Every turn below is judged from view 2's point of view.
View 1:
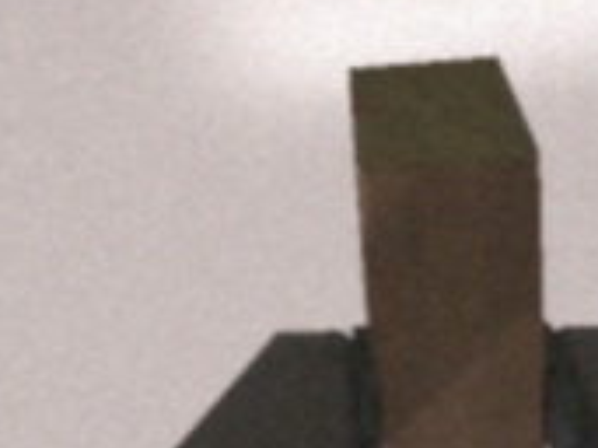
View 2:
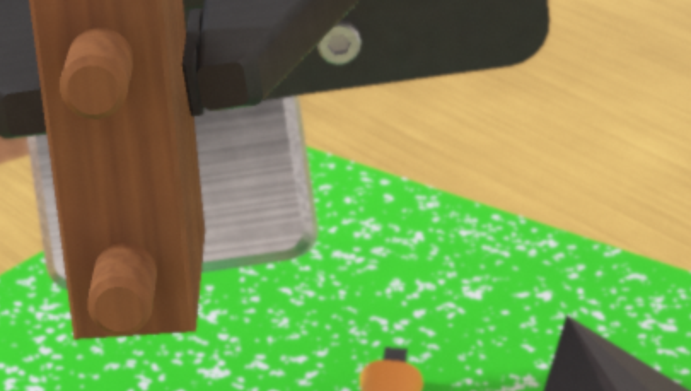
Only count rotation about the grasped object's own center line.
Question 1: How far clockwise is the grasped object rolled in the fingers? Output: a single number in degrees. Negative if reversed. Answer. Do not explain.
4
